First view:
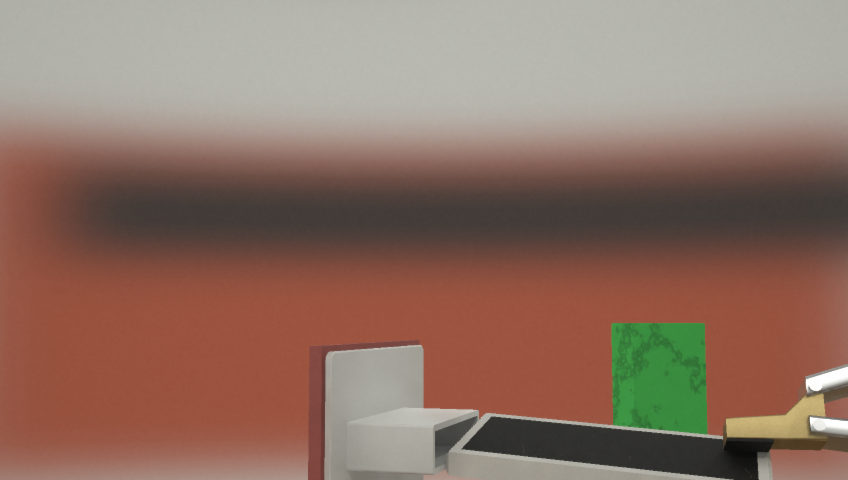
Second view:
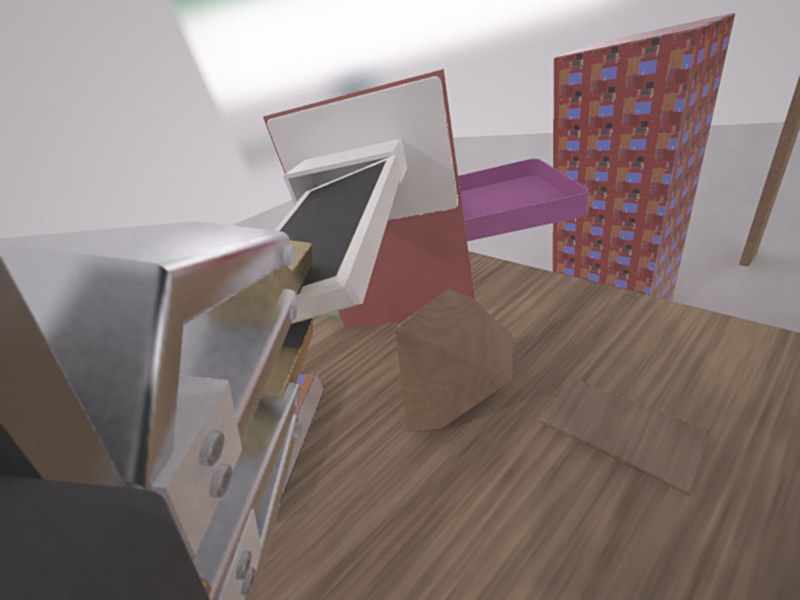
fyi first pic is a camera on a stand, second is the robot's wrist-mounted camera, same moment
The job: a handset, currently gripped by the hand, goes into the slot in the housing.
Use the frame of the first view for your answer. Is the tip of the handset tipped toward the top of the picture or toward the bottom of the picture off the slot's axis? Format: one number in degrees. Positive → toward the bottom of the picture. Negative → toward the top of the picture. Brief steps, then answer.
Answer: Tip at (465, 441)
50 mm back along its center line: (586, 454)
If it were straight, that would be at (586, 446)
The difference has a component of 8.2 px toward the bottom of the picture
At about 2.57 px/mm, that's 8.2 / 2.57 = 3.2 mm
Its back end leans asin(3.2 / 50) = 4° that way, so its tip points toward the top of the picture
=> -4

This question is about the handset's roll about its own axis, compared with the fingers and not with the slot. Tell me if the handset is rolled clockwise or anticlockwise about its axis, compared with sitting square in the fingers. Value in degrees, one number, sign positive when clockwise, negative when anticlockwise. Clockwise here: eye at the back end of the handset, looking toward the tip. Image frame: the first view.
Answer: -30

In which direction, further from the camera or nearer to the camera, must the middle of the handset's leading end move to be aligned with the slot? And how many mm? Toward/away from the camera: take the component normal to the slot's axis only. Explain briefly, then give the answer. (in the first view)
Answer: The first view: tip at (465, 441), slot at (458, 439)
The second view: tip at (353, 180), slot at (341, 180)
Let g be the gap along the axis, d the offset away from the first view's camera, and s the offset downward in the first view
s ≈ 0.5 mm
In the first view it looks 3.1 mm out along the axis: 0.96 g + 0.28 d = 3.1
In the second view it looks -4.4 mm out along the axis: 0.38 g - 0.71 d + 0.59 s = -4.4
Solving: g = 1.1 mm, d = 7.2 mm
=> 7.2 mm nearer

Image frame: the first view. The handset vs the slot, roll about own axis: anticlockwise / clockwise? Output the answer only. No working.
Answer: Anticlockwise
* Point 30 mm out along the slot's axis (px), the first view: (530, 442)
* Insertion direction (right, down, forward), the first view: [-0.95, 0.03, 0.31]
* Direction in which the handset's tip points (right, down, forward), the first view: [-0.95, -0.04, 0.31]
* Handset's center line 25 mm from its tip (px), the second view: (342, 198)
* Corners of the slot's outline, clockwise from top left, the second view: (287, 178), (390, 156), (396, 181), (296, 201)
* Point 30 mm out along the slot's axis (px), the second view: (325, 197)
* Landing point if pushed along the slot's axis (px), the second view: (353, 180)
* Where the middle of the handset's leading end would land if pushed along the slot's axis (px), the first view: (462, 441)

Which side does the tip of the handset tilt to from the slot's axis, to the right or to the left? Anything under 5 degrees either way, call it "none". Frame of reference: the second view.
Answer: none

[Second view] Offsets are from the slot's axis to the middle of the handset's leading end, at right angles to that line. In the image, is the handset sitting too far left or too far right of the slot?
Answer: Right
